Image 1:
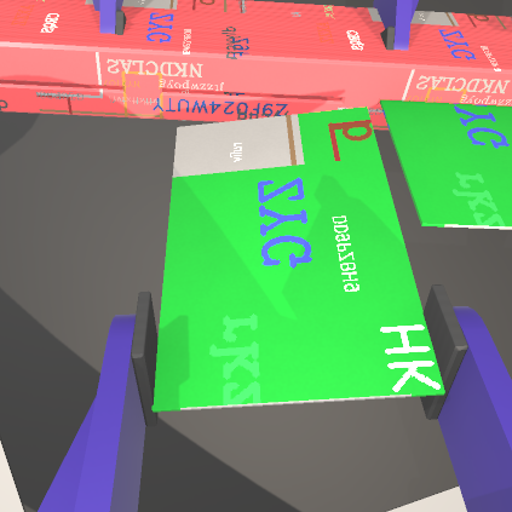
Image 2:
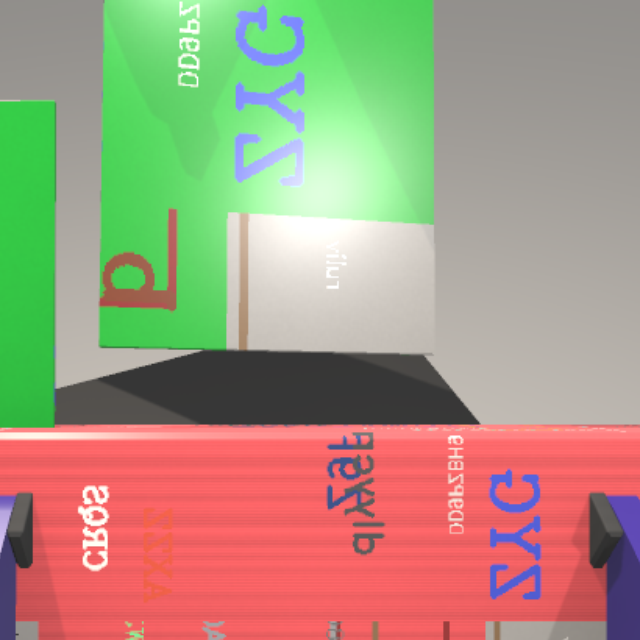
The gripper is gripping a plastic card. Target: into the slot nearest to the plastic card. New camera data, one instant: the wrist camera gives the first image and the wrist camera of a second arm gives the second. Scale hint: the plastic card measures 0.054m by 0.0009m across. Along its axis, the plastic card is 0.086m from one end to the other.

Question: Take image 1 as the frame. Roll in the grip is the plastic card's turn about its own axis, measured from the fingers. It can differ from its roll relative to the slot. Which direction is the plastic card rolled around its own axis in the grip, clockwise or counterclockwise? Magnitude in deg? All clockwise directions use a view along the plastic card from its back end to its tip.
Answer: 6.7° counterclockwise
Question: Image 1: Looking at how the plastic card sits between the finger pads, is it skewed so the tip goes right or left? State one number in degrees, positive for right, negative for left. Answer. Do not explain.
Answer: 1.0
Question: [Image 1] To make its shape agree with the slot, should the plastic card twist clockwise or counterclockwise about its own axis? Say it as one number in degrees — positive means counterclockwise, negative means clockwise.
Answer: -11.4
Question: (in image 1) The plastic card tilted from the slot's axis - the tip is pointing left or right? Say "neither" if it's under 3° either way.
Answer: neither
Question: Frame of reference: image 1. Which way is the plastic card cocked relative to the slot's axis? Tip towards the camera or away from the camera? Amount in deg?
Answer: 1.4° towards
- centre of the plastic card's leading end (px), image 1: (270, 117)
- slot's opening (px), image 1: (252, 96)
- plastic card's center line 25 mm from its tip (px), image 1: (275, 177)
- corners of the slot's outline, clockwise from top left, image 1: (165, 89), (339, 98), (338, 102), (165, 93)
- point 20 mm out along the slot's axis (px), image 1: (256, 137)
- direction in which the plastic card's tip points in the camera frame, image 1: [0.00, -0.74, 0.67]
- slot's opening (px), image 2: (301, 427)
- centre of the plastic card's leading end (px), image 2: (273, 351)
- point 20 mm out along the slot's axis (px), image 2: (301, 300)
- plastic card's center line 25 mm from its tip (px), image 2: (274, 193)
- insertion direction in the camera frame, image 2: [0.00, 1.00, -0.02]
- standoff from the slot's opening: 11.9 mm
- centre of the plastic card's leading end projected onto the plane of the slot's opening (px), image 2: (273, 427)
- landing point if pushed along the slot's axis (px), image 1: (268, 94)
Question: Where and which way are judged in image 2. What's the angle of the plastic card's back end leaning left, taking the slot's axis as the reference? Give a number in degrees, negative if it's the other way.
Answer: -0.3
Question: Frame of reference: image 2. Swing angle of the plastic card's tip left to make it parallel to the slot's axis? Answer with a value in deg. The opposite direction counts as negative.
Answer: -0.3
